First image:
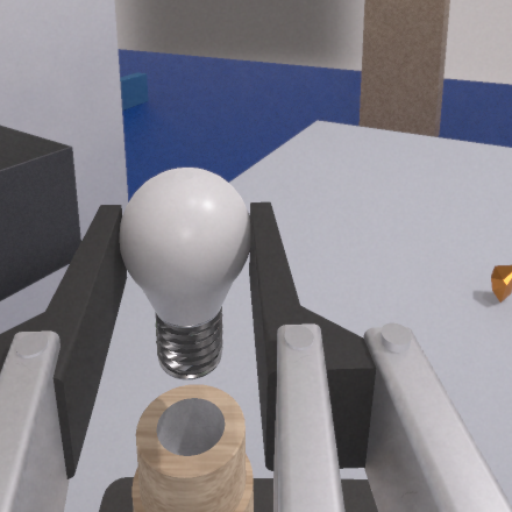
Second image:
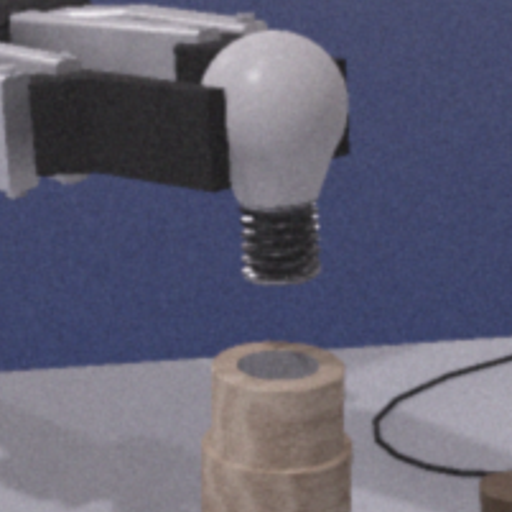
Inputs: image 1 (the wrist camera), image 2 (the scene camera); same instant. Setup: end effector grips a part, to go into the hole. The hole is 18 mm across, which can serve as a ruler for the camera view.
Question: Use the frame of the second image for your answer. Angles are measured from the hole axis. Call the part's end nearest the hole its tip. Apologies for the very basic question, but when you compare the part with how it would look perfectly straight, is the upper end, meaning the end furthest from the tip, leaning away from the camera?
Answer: Yes
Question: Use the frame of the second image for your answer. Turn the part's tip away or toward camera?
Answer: away
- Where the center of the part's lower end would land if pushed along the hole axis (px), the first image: (192, 421)
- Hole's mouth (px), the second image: (278, 365)
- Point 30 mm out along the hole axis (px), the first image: (186, 327)
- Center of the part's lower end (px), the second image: (282, 275)
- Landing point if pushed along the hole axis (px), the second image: (280, 367)
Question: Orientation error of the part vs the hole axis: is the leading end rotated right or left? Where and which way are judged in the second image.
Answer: Right
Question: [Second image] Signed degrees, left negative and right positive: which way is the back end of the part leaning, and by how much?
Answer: -3.9°
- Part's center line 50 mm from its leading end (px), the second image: (269, 40)
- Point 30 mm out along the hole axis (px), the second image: (280, 231)
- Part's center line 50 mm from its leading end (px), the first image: (184, 181)
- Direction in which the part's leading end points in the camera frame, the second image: [0.07, 0.97, 0.24]
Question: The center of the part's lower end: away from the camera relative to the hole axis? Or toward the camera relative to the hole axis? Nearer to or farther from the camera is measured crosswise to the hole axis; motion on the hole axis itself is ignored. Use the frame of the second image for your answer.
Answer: Toward
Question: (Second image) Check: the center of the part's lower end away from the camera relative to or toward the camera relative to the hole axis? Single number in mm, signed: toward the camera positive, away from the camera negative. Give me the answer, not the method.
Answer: 1.2
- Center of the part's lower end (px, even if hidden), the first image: (190, 355)
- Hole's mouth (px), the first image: (190, 425)
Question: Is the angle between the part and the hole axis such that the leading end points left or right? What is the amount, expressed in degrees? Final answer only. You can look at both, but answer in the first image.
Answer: Left, 0.3°
